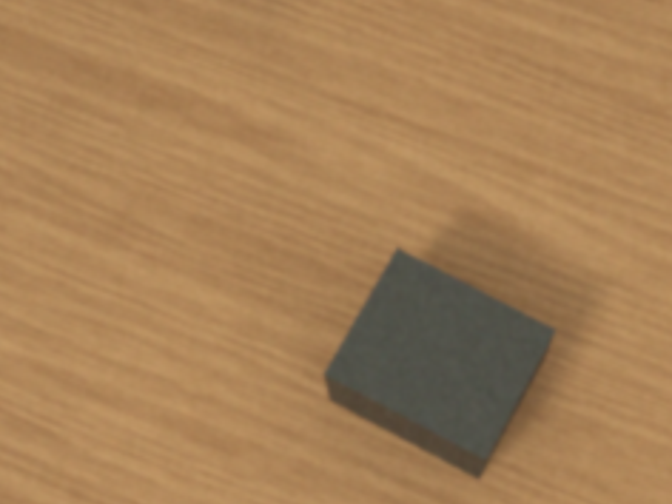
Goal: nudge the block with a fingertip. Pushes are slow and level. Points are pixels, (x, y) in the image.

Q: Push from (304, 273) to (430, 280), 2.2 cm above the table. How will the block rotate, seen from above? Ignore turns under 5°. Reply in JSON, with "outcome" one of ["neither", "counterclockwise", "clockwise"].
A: {"outcome": "clockwise"}
